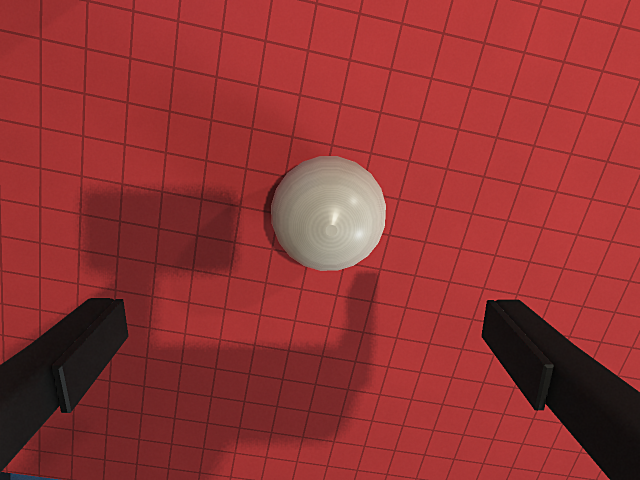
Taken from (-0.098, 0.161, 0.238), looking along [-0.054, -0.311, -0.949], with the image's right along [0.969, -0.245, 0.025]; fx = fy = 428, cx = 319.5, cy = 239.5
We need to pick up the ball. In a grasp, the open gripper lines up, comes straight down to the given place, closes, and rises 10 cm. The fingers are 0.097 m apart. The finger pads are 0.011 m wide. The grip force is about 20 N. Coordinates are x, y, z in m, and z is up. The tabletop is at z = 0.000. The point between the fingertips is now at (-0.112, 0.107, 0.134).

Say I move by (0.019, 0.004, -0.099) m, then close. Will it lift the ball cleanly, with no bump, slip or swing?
Yes

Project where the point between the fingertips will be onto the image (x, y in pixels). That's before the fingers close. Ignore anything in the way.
(343, 203)

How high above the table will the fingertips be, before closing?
0.035 m
